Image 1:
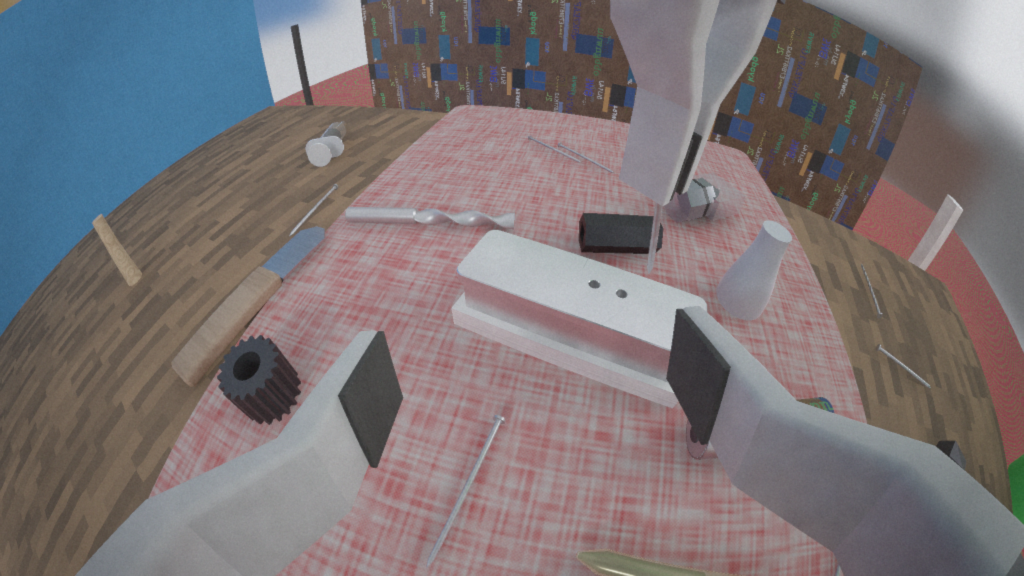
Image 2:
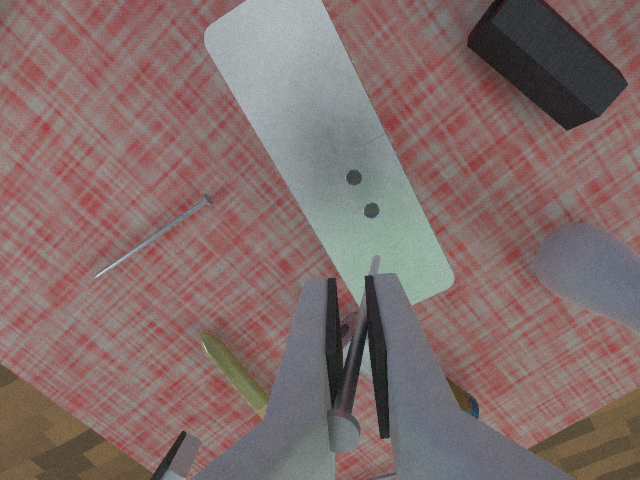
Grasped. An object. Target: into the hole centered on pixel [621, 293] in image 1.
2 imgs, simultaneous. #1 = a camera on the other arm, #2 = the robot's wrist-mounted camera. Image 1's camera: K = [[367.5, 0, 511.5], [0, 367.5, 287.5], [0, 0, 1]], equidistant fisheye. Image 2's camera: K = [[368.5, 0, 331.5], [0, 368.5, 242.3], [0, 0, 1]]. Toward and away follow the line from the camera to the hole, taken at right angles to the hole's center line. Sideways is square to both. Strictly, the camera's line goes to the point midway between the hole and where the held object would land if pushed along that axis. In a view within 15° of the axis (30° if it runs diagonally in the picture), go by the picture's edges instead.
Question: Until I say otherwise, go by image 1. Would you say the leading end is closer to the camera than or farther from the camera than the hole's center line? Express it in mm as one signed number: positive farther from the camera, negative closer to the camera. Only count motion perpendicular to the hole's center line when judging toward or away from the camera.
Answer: -3.3
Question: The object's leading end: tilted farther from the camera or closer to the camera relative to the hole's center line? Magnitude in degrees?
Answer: Farther, 7°
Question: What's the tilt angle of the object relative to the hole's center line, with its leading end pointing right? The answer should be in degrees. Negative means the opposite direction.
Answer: 7
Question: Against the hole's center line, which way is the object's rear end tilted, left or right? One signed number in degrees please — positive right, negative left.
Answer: -7
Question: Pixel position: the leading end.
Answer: x=648, y=273
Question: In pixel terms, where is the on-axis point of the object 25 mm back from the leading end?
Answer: x=657, y=218
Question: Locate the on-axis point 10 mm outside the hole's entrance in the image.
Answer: x=627, y=275
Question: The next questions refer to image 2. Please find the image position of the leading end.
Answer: x=377, y=255
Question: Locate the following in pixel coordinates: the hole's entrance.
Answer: x=371, y=210
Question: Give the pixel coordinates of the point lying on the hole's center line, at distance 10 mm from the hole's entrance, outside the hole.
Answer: x=374, y=219
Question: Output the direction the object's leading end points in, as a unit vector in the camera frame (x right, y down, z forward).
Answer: [0.19, -0.28, 0.94]
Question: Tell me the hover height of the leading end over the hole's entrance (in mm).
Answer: 17.1 mm
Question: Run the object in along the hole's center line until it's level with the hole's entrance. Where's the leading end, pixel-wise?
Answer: x=372, y=235
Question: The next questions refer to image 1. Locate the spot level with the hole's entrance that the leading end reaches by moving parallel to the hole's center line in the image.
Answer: x=636, y=305
